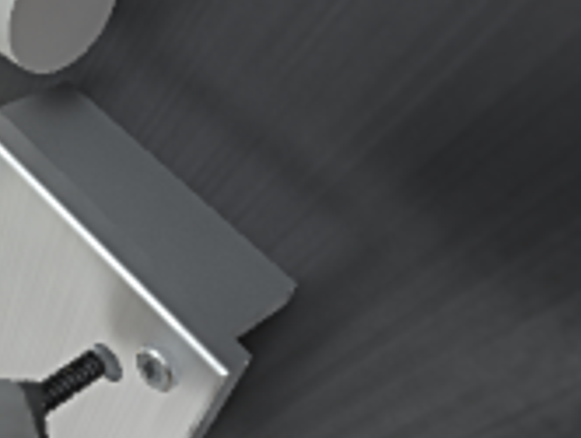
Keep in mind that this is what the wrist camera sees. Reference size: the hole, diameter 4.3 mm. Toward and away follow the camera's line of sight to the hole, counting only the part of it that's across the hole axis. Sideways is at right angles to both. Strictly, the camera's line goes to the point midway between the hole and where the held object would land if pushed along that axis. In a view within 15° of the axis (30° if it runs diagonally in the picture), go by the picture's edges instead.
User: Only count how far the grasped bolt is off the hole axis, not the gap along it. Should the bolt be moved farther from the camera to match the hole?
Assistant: Yes
